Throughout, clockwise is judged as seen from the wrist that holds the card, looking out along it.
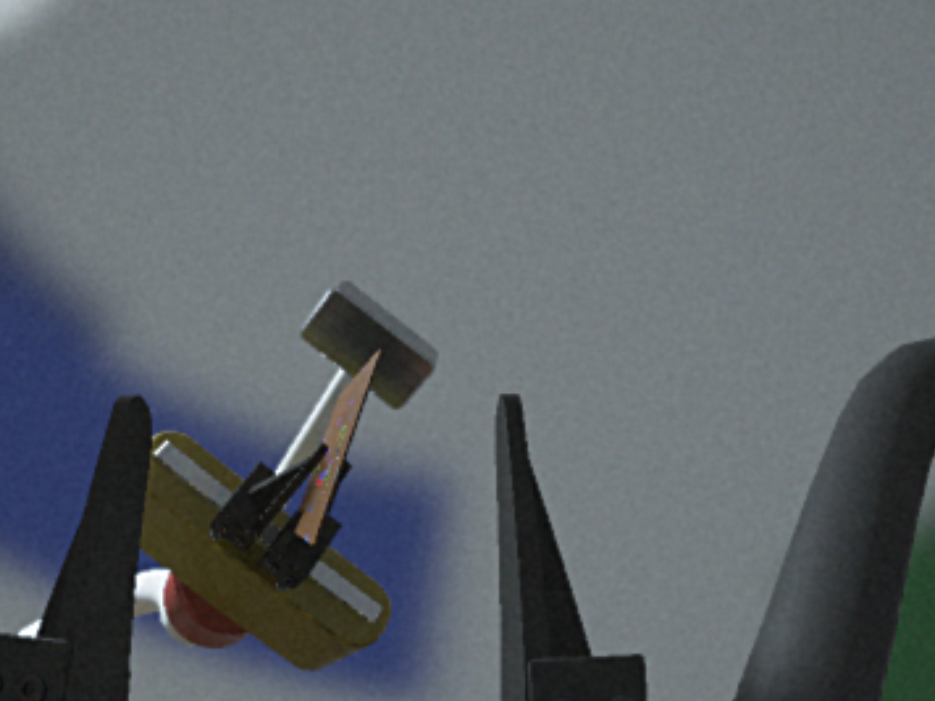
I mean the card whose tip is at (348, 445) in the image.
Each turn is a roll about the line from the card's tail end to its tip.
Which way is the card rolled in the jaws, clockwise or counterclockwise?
Clockwise
